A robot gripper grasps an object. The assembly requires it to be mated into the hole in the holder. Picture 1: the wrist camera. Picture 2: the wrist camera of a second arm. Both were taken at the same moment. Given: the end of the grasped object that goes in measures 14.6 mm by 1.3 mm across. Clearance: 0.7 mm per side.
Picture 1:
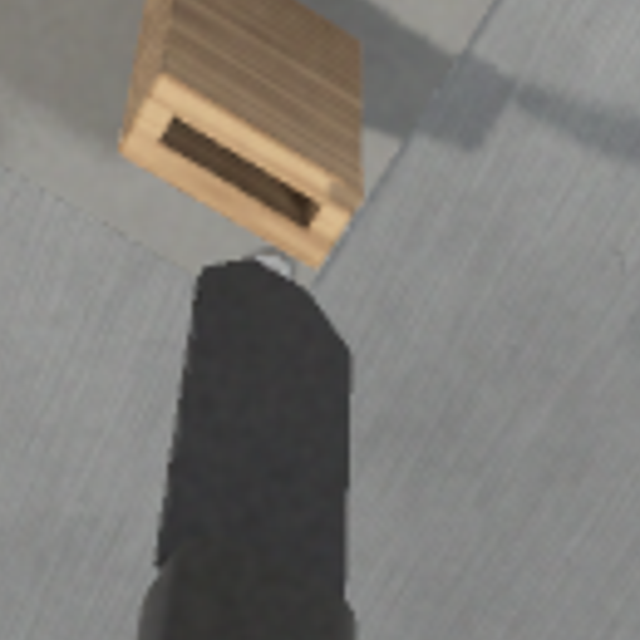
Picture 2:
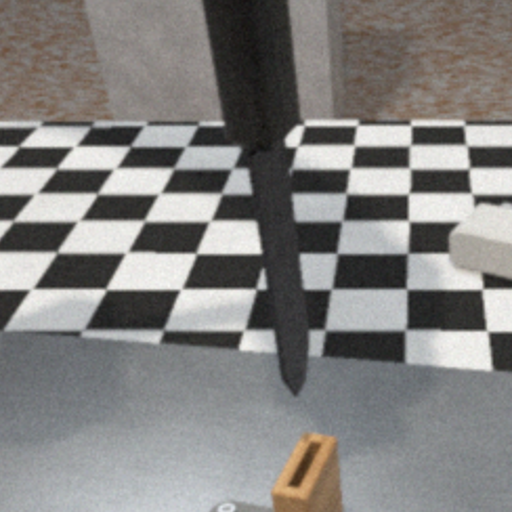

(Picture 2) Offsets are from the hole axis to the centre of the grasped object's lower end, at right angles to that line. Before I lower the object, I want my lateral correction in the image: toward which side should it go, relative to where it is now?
The left.
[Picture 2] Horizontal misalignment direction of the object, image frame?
right
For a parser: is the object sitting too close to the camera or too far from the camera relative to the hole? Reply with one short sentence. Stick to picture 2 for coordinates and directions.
It is too far from the camera.
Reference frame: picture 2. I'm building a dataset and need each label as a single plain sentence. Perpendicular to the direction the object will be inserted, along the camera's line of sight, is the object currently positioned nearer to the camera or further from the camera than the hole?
It is positioned further from the camera.
